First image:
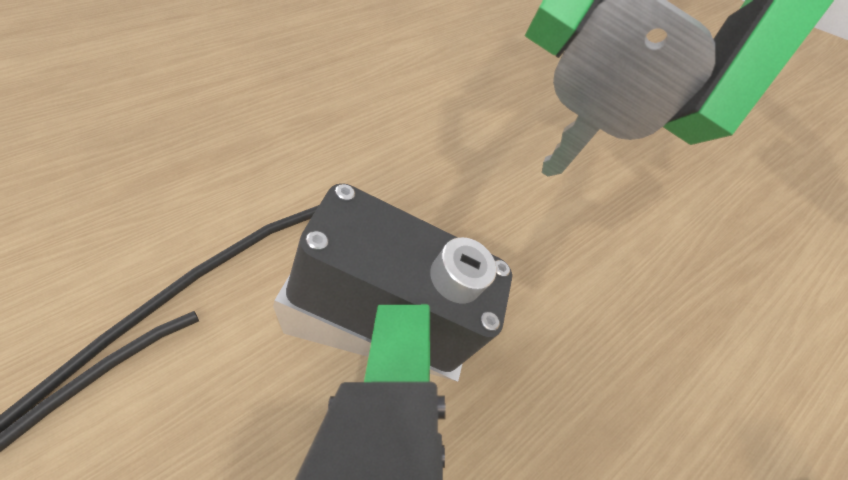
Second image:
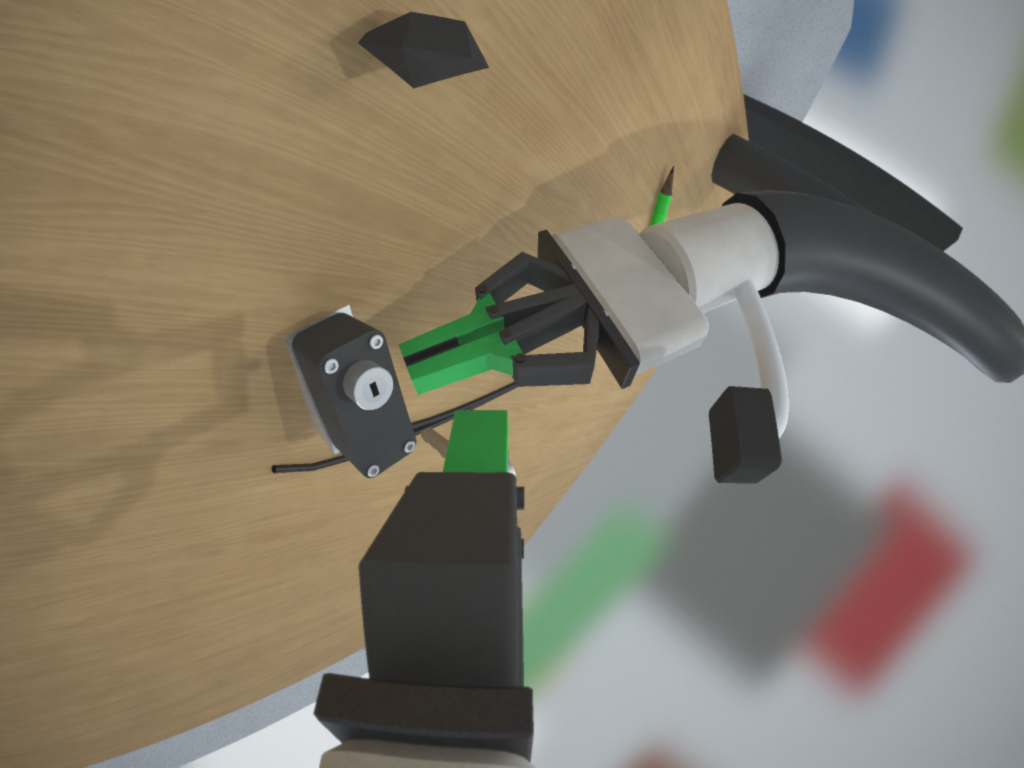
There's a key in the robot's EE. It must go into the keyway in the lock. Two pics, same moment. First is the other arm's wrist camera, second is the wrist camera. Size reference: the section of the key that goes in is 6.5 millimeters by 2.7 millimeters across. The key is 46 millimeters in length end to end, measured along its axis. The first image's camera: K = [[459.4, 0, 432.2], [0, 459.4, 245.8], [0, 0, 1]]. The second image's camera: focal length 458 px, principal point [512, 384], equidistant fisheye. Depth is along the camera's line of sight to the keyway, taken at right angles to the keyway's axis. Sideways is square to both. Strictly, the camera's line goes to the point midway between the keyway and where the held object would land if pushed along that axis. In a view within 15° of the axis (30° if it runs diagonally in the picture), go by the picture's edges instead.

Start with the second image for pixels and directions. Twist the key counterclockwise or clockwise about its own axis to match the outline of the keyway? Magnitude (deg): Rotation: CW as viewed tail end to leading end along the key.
counterclockwise, 8 degrees

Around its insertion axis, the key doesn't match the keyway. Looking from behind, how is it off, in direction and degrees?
Clockwise by 8°

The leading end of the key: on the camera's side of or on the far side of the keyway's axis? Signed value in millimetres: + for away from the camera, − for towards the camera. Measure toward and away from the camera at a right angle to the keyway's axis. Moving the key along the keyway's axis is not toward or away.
-2.5

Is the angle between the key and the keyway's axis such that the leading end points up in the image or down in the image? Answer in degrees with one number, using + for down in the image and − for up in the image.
-1

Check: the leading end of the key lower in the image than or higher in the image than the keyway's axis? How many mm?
lower, 2.6 mm

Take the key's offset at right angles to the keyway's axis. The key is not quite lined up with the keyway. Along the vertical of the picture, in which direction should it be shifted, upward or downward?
Upward
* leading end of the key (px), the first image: [545, 172]
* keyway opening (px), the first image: [470, 261]
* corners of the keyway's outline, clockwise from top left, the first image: [462, 253], [480, 262], [479, 270], [459, 260]
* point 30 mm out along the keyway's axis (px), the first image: [516, 207]
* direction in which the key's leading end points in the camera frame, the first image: [-0.36, 0.55, 0.76]
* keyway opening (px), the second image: [374, 389]
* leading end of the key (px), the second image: [423, 432]
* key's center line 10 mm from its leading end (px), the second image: [440, 445]
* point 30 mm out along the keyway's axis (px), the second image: [412, 416]
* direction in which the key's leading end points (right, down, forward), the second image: [-0.70, -0.36, 0.62]
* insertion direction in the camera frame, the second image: [-0.71, -0.34, 0.62]
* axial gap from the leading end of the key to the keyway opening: 42.5 mm
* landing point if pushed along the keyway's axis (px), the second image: [367, 391]
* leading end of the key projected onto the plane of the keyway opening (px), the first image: [475, 255]
